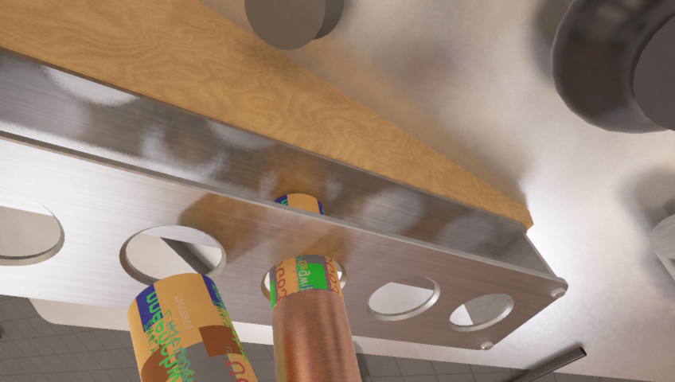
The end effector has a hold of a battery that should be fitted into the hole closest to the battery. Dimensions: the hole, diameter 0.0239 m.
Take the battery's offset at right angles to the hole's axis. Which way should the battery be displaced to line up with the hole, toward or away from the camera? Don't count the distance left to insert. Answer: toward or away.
toward
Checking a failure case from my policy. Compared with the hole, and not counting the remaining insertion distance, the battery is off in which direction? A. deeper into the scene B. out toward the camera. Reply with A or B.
A
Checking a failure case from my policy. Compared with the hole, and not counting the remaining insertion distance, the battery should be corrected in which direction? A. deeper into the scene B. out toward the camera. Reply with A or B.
B
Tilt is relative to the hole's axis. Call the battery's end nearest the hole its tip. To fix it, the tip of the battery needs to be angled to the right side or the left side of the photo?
It needs to be angled to the right side.
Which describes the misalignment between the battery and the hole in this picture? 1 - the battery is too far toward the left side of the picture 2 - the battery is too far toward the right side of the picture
2
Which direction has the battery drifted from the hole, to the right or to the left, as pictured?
It has drifted to the right.
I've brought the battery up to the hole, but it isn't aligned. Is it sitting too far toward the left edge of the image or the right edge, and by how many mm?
The right edge, 1.5 mm
